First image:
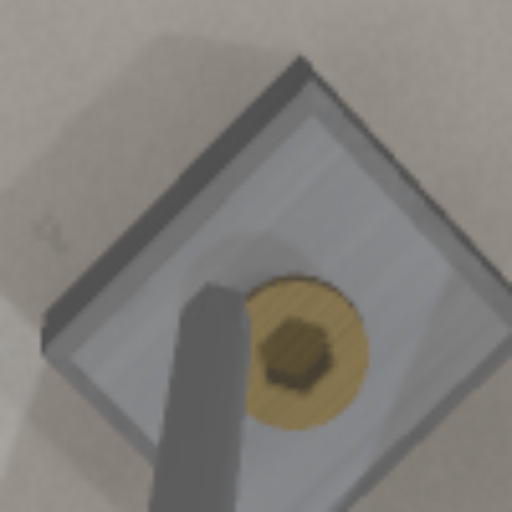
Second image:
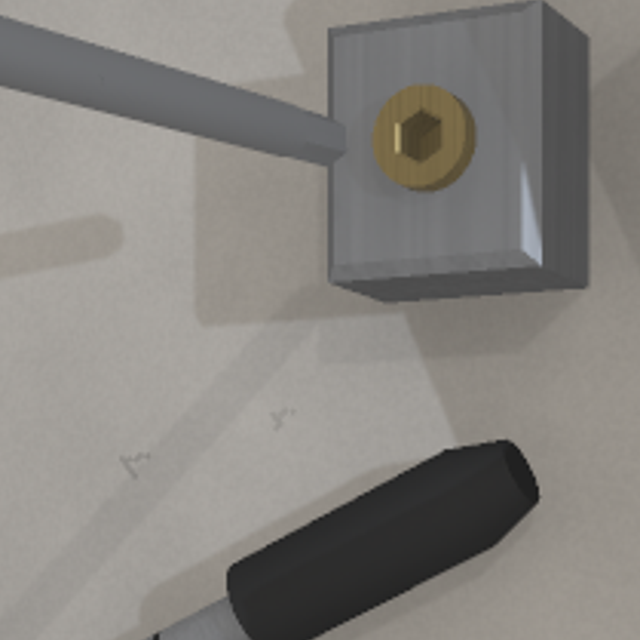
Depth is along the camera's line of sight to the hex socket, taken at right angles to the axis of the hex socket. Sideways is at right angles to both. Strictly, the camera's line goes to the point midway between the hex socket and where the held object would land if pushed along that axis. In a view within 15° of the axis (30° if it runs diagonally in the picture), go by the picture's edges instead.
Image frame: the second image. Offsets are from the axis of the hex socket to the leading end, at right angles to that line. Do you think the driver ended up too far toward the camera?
No

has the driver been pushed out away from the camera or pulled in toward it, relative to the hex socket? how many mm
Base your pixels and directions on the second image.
pushed out away from the camera, 5.8 mm

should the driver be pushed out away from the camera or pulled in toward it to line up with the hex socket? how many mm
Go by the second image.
pulled in toward the camera, 5.8 mm

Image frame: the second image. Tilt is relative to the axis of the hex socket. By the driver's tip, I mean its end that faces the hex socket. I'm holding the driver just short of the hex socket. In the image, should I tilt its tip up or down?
Down

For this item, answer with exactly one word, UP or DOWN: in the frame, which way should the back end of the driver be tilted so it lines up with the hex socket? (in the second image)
UP

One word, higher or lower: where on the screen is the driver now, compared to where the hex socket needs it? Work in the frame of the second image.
lower

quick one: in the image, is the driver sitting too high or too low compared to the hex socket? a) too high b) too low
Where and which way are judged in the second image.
b

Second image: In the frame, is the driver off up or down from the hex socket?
down
